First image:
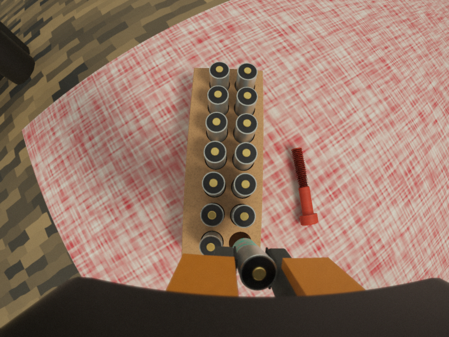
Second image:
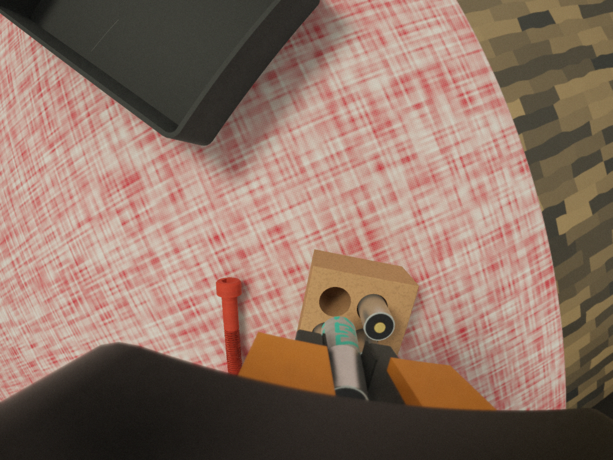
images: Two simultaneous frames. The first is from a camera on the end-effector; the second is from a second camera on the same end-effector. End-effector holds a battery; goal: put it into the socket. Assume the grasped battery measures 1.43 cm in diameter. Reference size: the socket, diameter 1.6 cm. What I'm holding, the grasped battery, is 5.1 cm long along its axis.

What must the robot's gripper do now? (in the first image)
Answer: It's lined up and straight, so push it straight in.
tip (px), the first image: (244, 250)
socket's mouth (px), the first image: (240, 243)
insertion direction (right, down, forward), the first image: [-0.01, 0.15, 0.99]
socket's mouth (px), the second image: (335, 301)
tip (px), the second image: (338, 331)
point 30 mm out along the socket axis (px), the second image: (338, 327)
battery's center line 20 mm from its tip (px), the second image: (340, 355)
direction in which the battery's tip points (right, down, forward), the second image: [0.05, -0.15, 0.99]
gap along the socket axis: 33.1 mm
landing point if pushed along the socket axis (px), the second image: (334, 302)
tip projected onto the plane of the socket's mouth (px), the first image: (240, 242)
